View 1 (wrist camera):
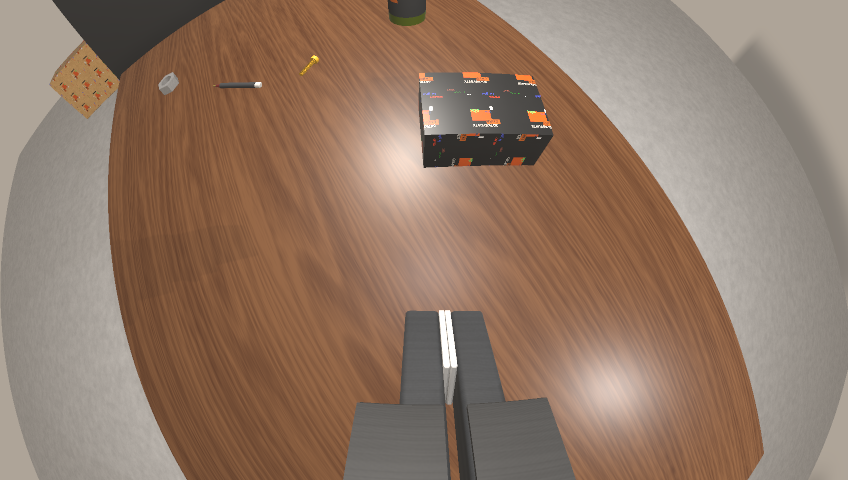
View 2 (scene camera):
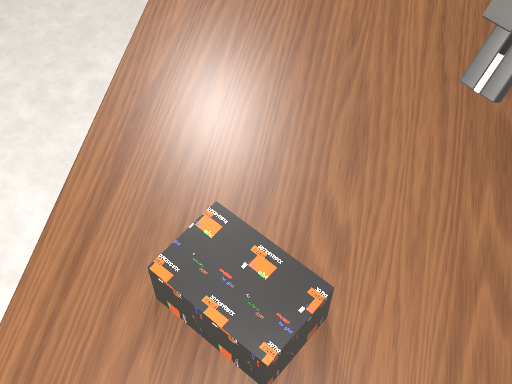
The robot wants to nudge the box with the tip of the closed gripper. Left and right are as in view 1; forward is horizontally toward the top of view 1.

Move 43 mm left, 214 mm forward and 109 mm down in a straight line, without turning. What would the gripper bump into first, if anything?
Nothing
